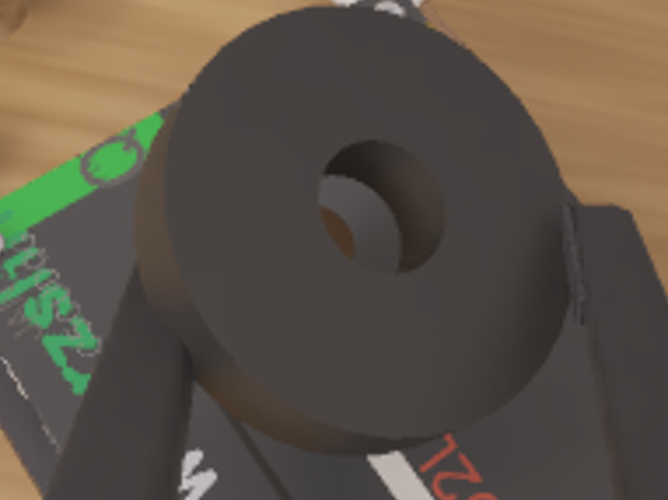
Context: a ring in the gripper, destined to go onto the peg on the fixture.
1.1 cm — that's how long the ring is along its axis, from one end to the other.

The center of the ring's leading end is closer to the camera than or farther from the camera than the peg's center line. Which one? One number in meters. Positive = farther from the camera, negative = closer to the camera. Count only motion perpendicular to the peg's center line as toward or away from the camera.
-0.0010

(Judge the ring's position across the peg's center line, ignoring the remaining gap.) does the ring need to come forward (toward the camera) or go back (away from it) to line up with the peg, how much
back, 1.0 mm

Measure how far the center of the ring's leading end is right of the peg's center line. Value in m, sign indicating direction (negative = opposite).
0.0034

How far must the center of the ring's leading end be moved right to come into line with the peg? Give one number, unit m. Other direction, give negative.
-0.0034
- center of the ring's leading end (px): [341, 237]
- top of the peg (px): [308, 246]
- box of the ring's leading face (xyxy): [133, 46, 524, 456]
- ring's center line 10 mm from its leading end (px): [381, 207]
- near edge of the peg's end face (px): [297, 290]
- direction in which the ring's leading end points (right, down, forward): [-0.43, 0.43, 0.79]
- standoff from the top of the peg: 0.0072 m
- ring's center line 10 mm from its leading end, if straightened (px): [351, 200]
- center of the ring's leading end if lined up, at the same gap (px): [313, 221]
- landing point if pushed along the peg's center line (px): [335, 261]
